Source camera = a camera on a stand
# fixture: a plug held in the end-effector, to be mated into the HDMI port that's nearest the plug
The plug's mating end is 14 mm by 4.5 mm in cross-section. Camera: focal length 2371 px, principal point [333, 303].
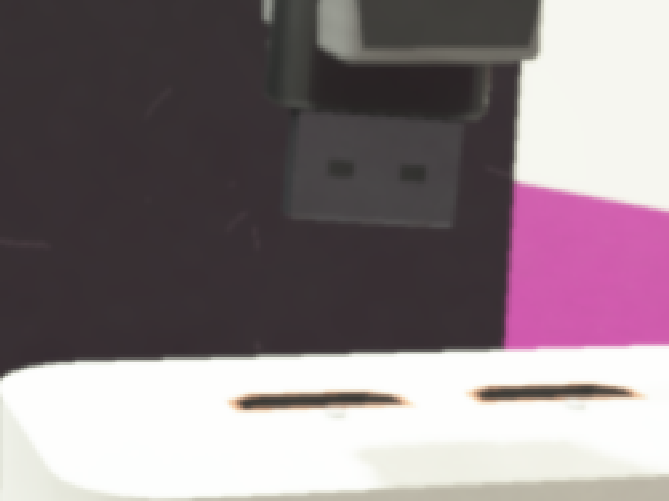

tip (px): [364, 218]
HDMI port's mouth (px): [317, 400]
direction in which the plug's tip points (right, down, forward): [-0.09, 0.98, 0.16]
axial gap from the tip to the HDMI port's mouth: 1.61 cm
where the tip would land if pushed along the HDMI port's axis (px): [355, 408]
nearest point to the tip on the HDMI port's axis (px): [325, 212]
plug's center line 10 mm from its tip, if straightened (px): [369, 98]

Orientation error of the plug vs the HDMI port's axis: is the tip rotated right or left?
left

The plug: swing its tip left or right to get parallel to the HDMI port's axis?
right

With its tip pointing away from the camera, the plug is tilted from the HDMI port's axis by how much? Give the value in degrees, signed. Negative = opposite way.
-3

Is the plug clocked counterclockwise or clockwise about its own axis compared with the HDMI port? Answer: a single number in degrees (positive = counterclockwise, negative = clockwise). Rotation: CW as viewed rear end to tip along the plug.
-1

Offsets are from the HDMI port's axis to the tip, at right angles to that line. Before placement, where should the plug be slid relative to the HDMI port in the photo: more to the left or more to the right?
It should be slid more to the left.

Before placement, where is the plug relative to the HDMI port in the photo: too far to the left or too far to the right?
It's too far to the right.
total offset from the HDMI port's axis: 0.38 cm
